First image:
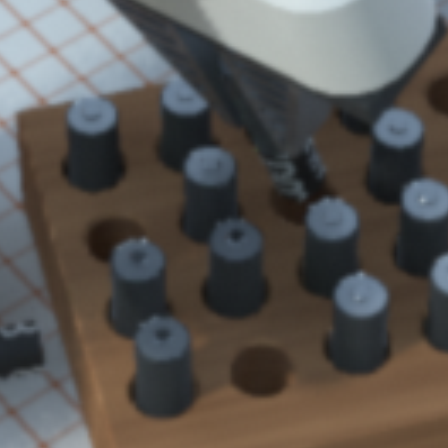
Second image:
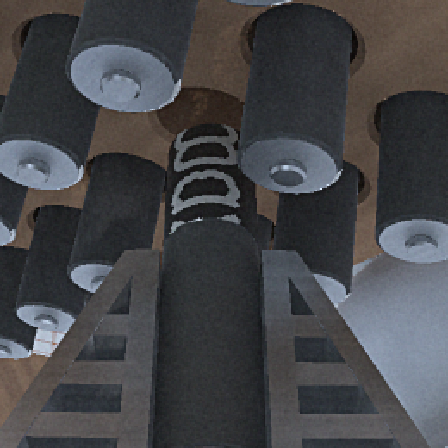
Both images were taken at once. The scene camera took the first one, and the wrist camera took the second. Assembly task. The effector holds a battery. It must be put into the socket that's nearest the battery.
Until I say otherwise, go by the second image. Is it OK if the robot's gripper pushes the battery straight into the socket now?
Not yet. Swing the battery's tail end 6° left and 16° away from the camera, pivoting on its tip. Shift the battery 1.7 mm left and 0.8 mm toward the camera. Then slide it straight in.
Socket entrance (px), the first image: [303, 198]
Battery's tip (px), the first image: [301, 178]
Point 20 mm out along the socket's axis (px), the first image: [305, 133]
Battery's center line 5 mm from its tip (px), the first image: [294, 165]
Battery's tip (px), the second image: [211, 154]
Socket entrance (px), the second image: [203, 122]
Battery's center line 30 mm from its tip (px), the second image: [210, 350]
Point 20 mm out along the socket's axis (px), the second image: [177, 262]
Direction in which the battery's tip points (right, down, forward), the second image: [0.00, -0.80, 0.60]
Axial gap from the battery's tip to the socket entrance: 4.1 mm
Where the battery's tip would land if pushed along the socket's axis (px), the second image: [215, 128]
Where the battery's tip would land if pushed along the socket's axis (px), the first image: [300, 192]

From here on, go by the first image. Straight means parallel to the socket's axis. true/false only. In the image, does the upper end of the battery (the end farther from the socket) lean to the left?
true

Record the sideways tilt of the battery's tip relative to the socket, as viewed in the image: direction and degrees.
Right, 15°

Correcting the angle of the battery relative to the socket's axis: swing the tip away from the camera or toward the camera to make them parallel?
Toward

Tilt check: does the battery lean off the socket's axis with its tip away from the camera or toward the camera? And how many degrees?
Away, 8°
